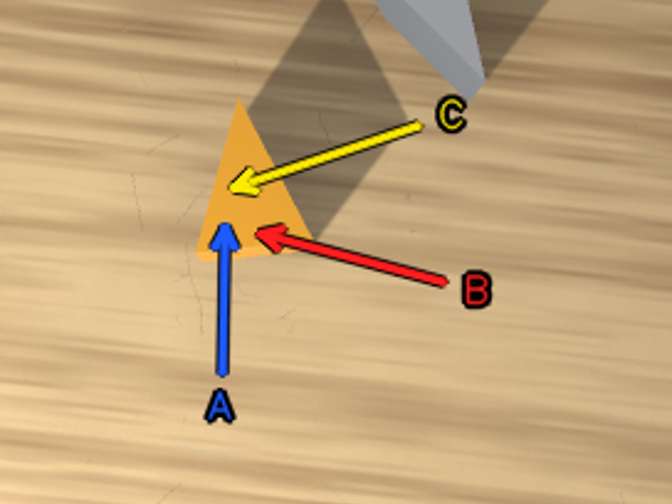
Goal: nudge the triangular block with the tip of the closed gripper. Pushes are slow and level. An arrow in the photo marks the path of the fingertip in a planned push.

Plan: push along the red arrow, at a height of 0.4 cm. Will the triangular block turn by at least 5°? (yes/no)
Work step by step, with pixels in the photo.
The push goes from (443, 281) to (260, 233).
In the photo, it goes mostly left.
The center of mass is at (249, 203). Projected to the push's height, it's at (250, 208).
The push's line passes below the center of mass.
Pushing left, below the center of mass, turns it clockwise.
Answer: yes
